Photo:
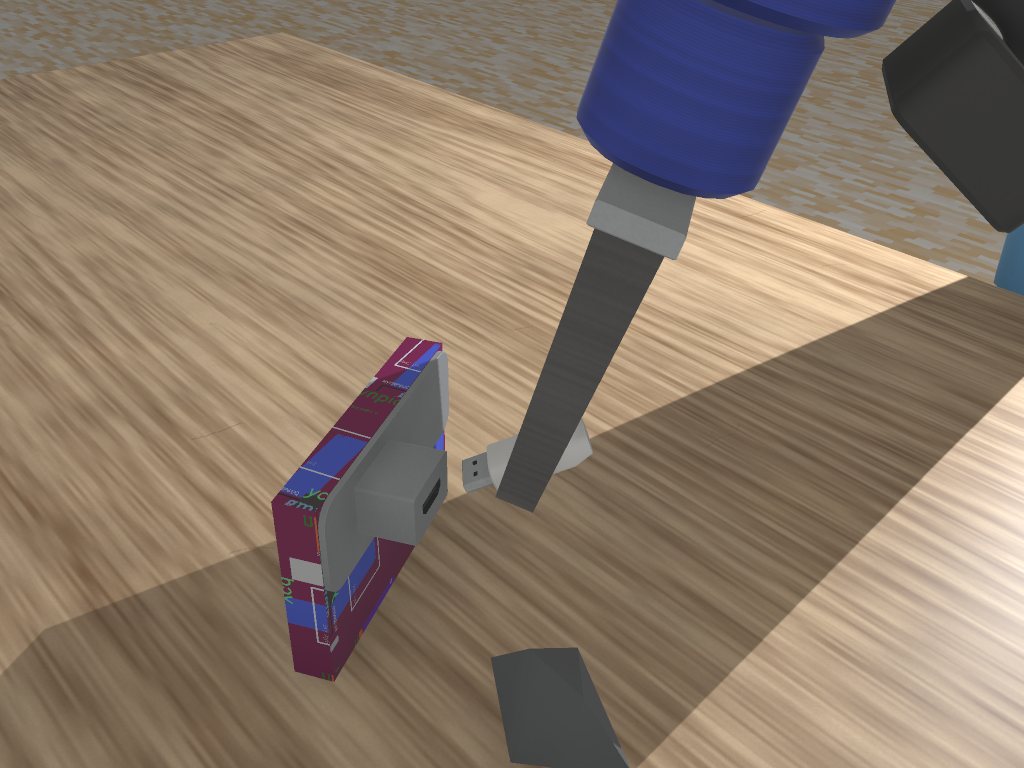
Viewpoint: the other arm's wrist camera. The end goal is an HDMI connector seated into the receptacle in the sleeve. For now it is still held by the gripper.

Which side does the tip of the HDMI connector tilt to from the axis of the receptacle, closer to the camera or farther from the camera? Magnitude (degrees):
Closer, 3 degrees
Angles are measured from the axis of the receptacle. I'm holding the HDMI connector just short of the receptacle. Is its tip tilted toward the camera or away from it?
Toward the camera.
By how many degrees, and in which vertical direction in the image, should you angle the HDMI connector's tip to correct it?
30° up
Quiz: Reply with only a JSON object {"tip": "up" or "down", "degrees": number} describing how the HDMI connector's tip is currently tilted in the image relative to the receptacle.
{"tip": "down", "degrees": 30}
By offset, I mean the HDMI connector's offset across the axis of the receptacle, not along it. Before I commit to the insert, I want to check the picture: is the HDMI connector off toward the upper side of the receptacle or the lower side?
It's off toward the upper side in the picture.
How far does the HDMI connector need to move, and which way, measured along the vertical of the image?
8 mm toward the bottom
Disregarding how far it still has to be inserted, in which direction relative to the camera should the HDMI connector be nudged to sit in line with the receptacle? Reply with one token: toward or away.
toward
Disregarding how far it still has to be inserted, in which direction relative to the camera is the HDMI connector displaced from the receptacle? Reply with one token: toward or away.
away
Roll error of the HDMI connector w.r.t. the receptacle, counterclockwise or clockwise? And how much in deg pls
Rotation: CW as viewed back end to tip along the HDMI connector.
0 degrees
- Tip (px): (464, 478)
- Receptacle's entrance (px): (431, 497)
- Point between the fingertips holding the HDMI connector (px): (528, 468)
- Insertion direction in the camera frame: [-0.95, -0.17, 0.25]
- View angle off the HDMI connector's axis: 80 degrees
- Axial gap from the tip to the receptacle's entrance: 8 mm
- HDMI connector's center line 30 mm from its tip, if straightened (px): (559, 497)
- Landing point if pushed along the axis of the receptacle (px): (439, 473)
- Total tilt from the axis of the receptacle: 30 degrees
